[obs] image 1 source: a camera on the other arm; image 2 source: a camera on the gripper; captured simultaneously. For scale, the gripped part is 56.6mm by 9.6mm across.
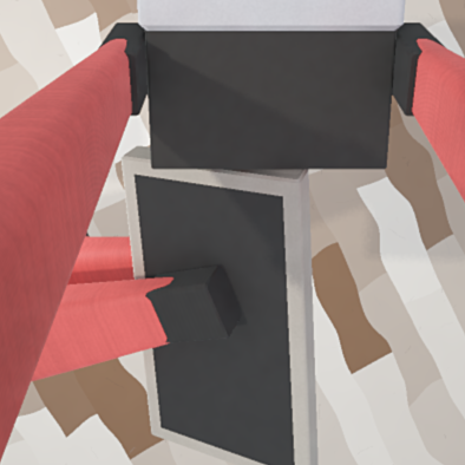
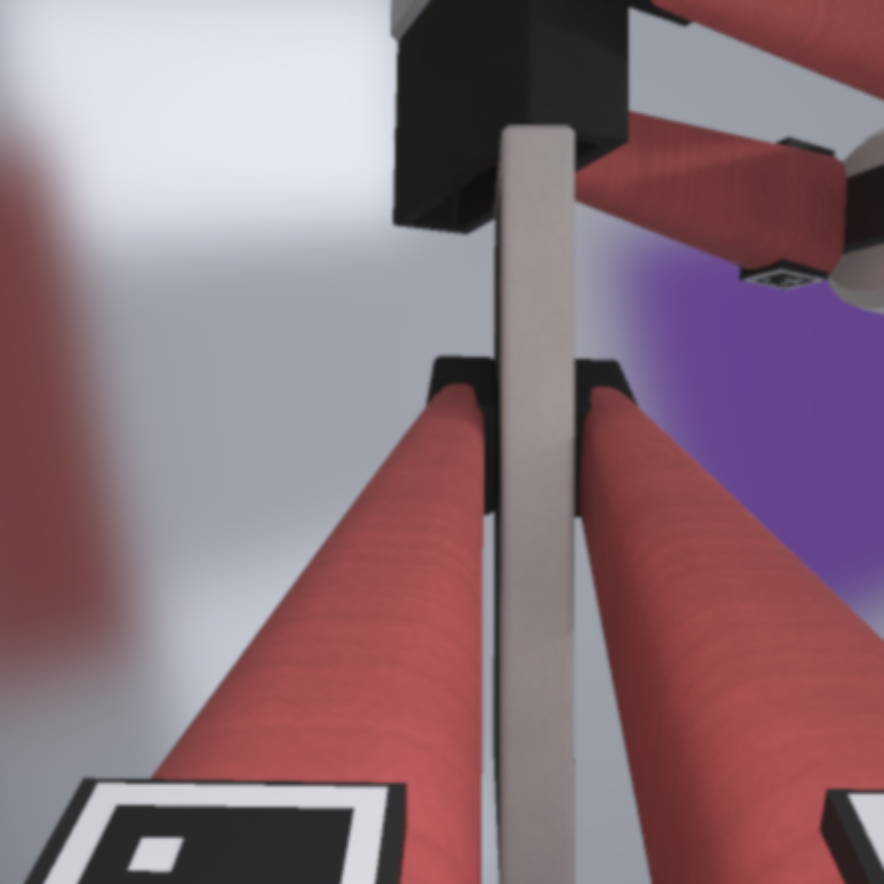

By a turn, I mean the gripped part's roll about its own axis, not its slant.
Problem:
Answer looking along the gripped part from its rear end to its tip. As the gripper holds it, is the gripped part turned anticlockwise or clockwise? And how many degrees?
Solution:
0°
